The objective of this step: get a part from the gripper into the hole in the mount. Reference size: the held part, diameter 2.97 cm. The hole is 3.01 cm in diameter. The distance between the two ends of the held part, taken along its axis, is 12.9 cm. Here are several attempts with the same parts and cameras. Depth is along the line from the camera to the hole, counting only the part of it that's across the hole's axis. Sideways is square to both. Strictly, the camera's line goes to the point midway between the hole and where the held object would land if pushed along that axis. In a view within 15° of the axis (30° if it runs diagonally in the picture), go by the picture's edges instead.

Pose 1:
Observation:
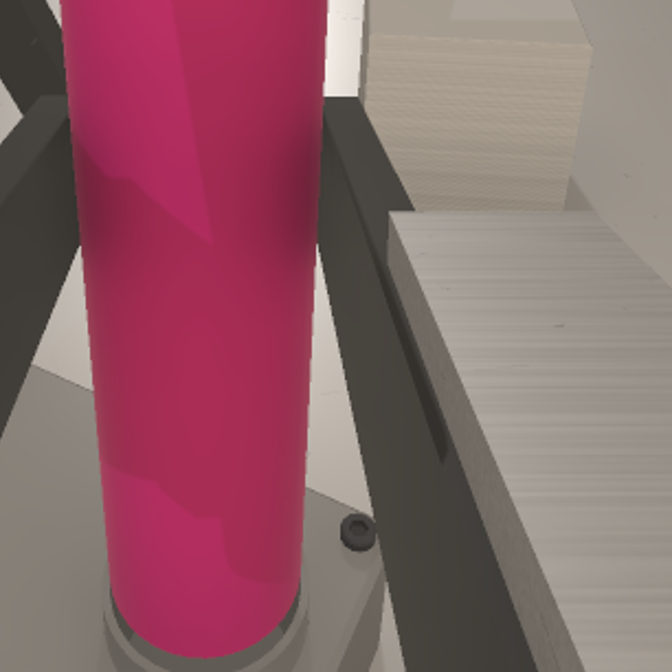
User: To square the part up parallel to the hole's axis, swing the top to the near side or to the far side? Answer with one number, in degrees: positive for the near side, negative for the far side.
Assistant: 0
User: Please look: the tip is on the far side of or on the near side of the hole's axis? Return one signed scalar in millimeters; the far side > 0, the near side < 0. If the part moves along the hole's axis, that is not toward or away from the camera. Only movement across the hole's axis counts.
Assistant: 0
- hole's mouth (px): (205, 578)
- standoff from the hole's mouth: 4 mm

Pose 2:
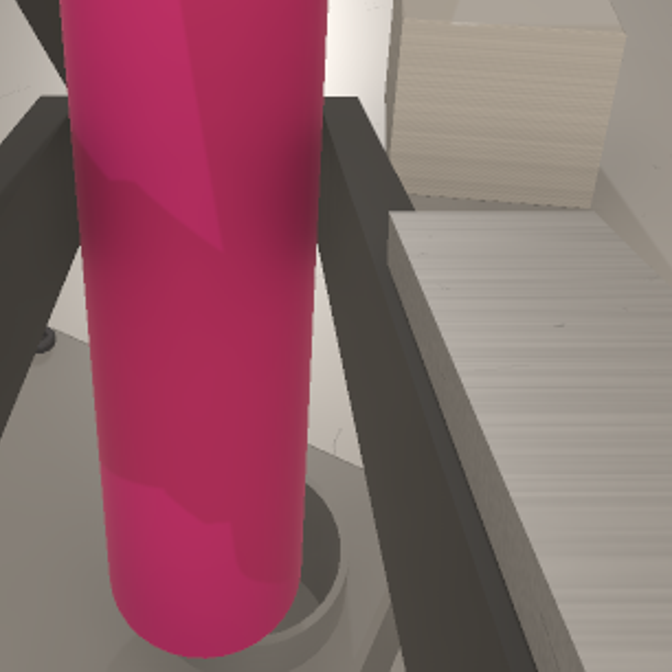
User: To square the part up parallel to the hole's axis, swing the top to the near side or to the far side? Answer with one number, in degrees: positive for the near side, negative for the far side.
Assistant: 0
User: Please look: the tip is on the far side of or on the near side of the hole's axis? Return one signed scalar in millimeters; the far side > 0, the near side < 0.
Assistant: -3
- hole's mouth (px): (246, 542)
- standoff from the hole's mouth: 0 mm

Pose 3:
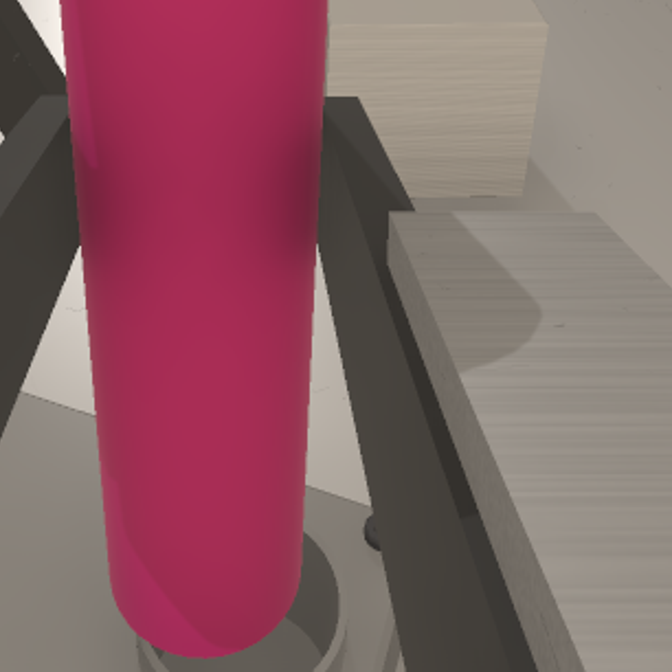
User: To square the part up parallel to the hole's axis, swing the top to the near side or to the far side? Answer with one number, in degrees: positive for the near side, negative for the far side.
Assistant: 1
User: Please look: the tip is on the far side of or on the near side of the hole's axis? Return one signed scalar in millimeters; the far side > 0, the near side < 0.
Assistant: 4
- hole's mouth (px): (241, 597)
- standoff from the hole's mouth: 3 mm

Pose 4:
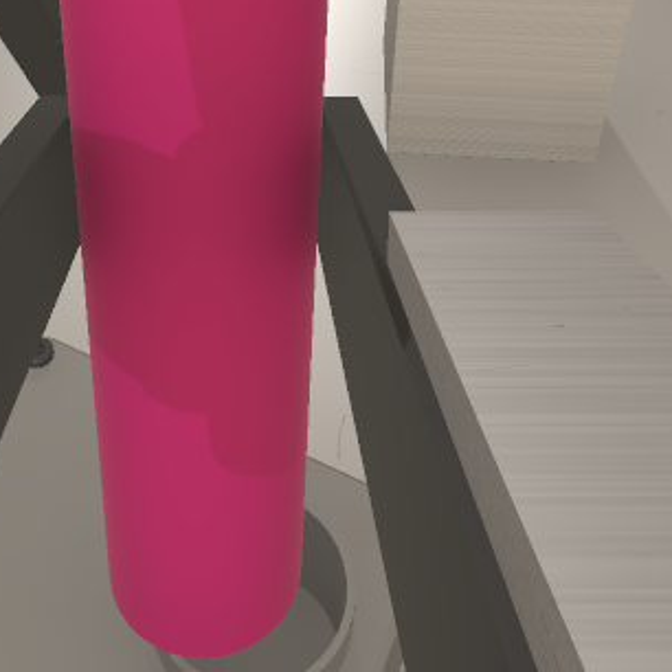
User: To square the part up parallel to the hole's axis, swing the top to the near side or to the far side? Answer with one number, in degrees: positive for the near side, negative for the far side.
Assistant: 7
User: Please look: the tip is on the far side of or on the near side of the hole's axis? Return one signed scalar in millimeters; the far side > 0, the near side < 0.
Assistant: 1
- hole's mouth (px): (251, 582)
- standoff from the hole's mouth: 6 mm

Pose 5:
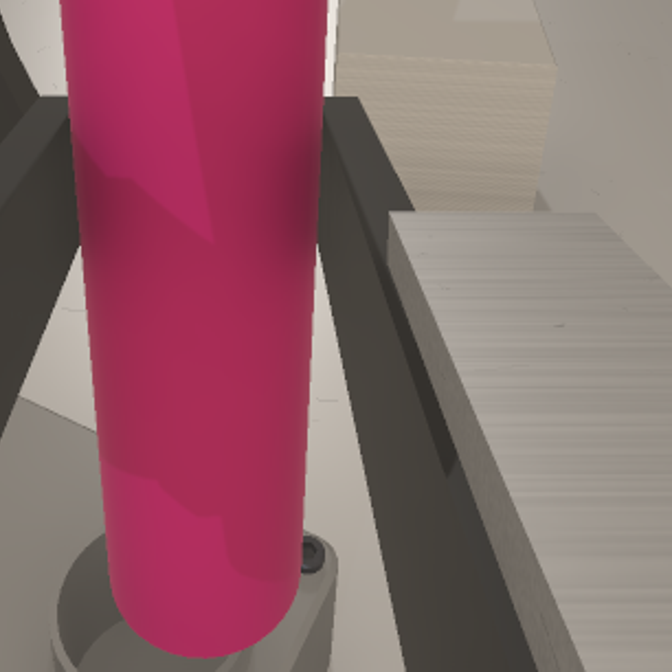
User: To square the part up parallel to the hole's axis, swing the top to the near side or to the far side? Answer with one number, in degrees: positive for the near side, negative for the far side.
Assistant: 0
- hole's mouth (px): (152, 601)
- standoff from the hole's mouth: 10 mm

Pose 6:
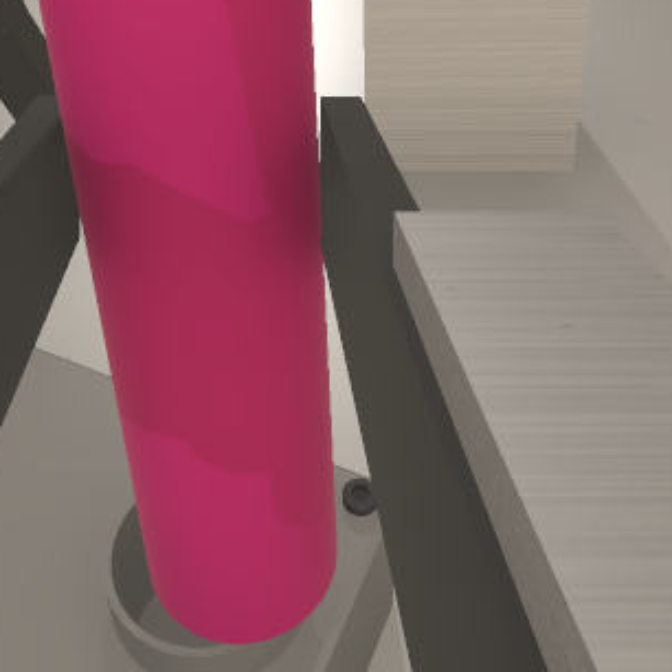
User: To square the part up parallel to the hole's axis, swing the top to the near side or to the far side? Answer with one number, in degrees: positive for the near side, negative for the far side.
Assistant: 0
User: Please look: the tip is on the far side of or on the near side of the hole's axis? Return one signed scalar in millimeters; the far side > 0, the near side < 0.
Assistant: -1
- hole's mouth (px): (205, 550)
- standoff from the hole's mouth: 1 mm

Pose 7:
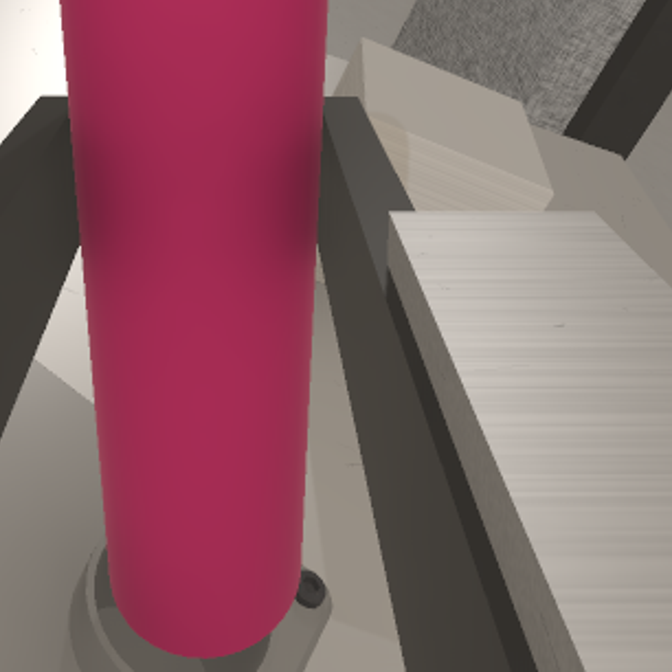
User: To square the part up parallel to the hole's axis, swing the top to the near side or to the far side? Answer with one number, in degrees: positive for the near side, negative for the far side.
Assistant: -12
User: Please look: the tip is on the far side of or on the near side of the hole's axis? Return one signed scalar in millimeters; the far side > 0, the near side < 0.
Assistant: 0
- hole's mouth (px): (184, 598)
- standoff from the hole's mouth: 9 mm

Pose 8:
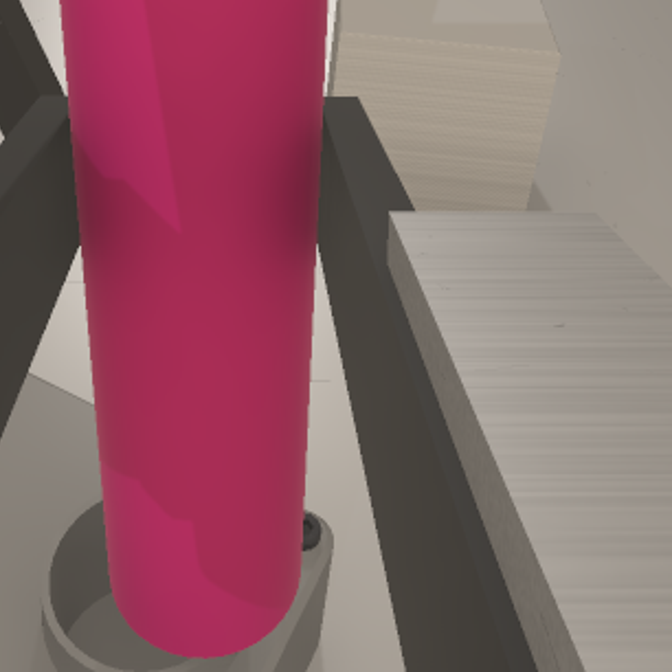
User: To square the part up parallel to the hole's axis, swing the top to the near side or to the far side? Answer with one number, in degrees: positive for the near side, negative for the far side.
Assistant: 1
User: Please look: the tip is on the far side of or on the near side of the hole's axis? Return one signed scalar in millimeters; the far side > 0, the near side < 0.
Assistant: 0
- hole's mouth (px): (146, 572)
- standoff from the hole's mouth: 3 mm
